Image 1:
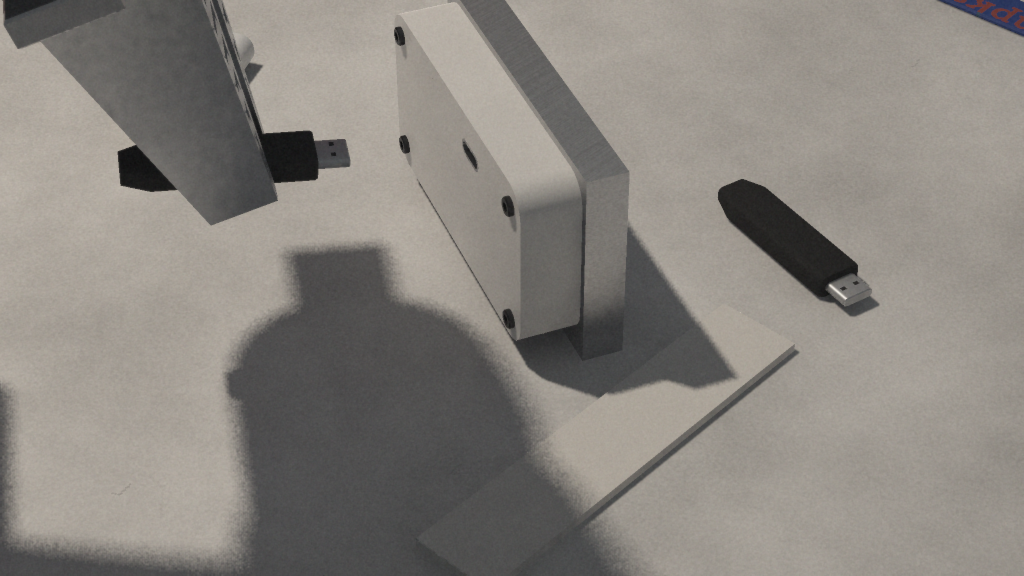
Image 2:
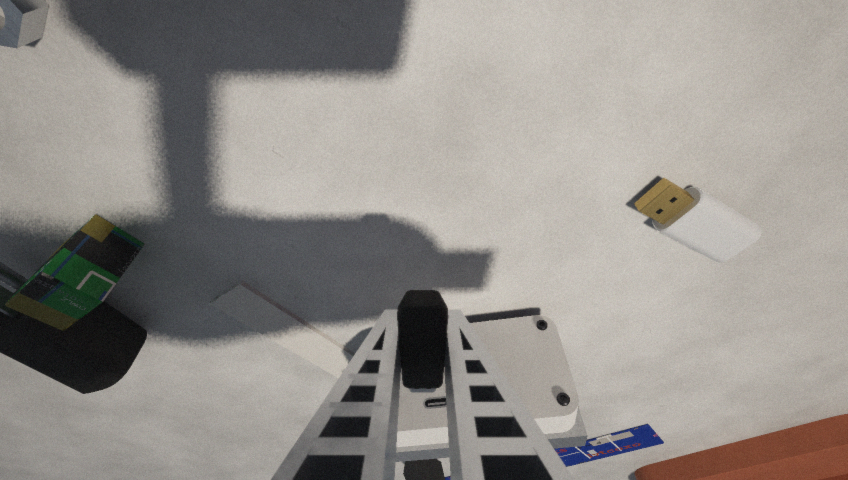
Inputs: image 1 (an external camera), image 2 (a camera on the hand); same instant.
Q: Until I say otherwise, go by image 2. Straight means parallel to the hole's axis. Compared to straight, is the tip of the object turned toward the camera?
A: No
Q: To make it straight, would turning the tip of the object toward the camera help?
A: Yes
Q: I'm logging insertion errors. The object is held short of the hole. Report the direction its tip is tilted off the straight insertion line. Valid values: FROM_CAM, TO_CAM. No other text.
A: FROM_CAM
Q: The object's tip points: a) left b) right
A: a
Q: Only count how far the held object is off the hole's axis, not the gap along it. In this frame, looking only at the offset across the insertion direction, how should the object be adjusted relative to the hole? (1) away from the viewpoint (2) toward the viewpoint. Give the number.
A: 1
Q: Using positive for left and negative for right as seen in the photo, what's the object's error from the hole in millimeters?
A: +2.8 mm
